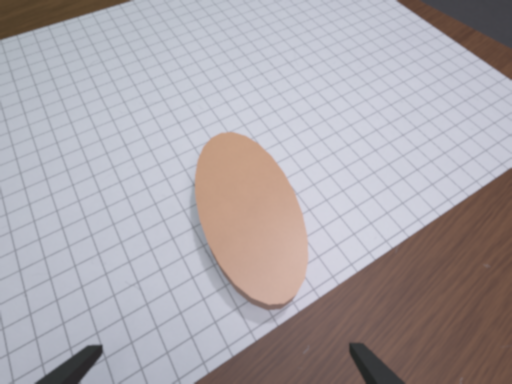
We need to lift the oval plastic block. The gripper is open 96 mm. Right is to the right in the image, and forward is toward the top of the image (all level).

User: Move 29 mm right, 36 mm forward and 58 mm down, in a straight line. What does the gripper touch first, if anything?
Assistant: The table
